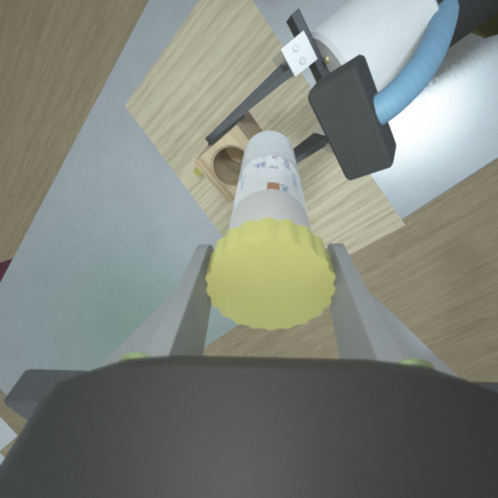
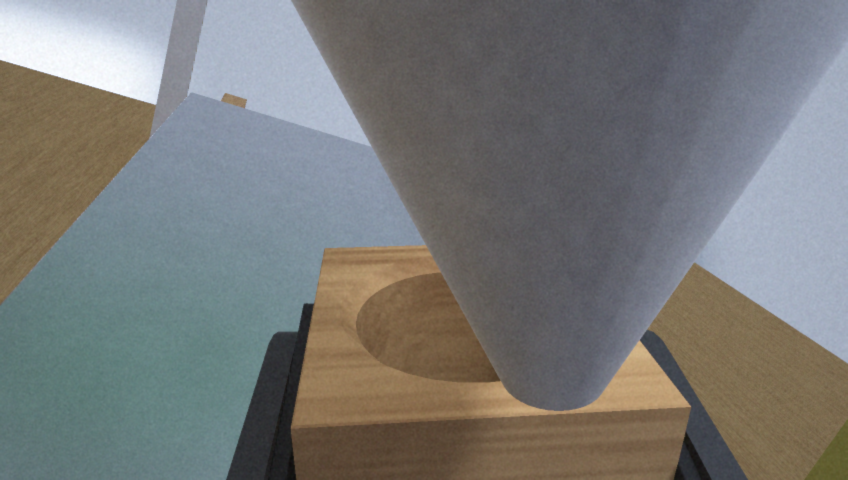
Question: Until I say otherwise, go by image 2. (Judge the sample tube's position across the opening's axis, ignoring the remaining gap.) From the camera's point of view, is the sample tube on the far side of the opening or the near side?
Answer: The near side

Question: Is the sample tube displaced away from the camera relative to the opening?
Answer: No

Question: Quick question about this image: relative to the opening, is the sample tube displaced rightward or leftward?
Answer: It's displaced rightward.

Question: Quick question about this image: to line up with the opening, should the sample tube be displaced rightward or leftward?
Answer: It should be displaced leftward.

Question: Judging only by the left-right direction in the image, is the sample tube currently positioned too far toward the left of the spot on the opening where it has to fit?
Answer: No

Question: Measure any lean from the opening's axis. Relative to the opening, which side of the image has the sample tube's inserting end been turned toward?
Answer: Right

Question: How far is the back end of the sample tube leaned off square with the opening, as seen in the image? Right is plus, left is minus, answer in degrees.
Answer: -4°

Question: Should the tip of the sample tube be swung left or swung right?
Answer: It should be swung left.
